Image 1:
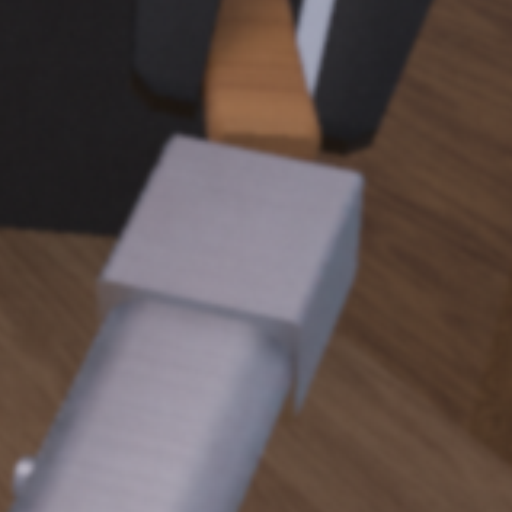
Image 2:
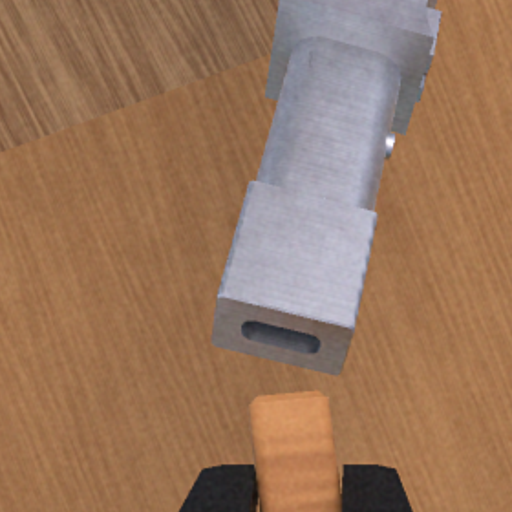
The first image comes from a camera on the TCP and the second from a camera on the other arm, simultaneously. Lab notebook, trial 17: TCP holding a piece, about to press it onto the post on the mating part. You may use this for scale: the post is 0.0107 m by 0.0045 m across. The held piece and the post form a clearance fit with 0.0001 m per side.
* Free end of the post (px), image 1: (265, 145)
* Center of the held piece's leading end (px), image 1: (264, 206)
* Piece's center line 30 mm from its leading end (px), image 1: (163, 427)
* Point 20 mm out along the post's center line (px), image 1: (280, 230)
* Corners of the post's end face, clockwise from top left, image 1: (222, 131), (310, 136), (307, 159), (220, 154)
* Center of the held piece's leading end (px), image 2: (281, 337)
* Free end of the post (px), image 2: (287, 395)
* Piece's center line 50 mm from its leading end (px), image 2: (342, 83)
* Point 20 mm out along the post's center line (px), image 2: (269, 251)
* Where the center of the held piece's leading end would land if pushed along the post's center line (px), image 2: (288, 399)
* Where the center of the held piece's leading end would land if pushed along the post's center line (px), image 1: (258, 171)
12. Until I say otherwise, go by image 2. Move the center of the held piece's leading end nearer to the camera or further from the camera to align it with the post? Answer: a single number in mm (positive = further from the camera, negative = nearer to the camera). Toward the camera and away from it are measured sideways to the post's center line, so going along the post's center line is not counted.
-2.6
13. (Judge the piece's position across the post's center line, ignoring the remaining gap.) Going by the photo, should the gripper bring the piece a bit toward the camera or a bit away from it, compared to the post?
A bit toward the camera, 2.6 mm.
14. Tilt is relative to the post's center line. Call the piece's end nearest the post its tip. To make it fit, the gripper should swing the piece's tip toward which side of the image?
Right
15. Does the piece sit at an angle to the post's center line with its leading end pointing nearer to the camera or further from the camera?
Nearer
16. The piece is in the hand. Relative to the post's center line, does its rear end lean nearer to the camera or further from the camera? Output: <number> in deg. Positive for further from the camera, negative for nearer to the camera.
+21
